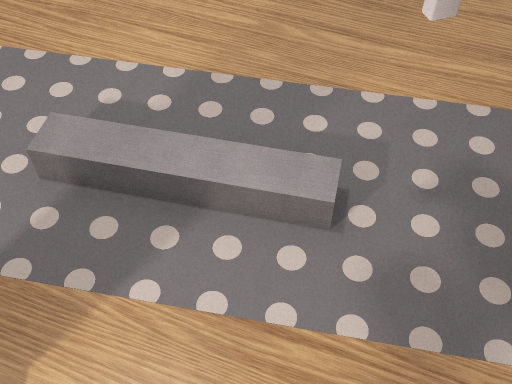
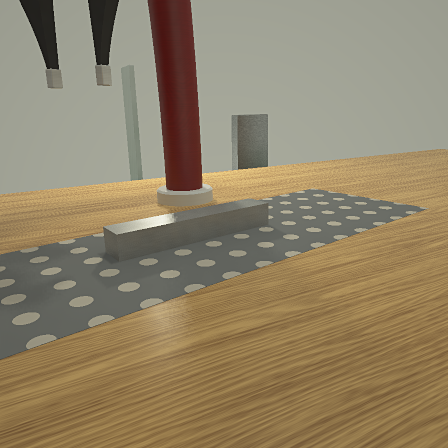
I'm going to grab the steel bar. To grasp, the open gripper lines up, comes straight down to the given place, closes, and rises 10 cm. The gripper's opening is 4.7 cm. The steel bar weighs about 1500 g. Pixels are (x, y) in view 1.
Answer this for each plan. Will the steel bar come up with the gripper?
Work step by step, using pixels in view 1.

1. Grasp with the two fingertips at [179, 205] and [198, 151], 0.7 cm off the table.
Way in: clear.
The fingers overlap it by 2.1 cm from their tips.
Width at the pads: 3.5 cm
Once gripped, the pads press on it head-on.
Weight: about 1500 g
Center of mass: [185, 168], 0.2 cm horizontally from the middle of where it's gripped
The pads can hold that.
Answer: Yes.
